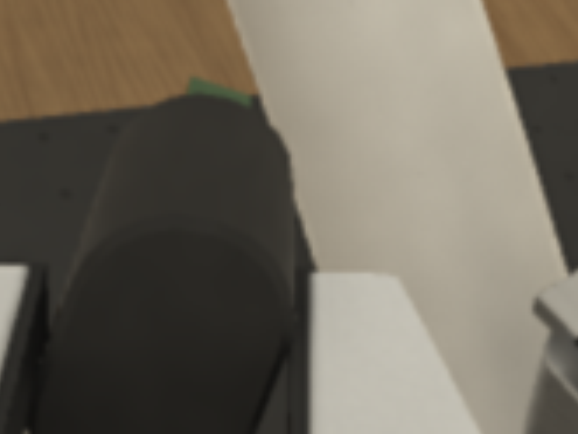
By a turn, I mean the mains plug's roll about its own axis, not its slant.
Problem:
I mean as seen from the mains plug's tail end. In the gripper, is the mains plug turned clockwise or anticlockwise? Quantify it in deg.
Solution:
Clockwise, 18 degrees
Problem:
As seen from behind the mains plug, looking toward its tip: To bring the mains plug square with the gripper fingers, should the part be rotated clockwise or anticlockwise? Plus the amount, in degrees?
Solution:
Anticlockwise, 18 degrees
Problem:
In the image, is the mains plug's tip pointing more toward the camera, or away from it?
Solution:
Away
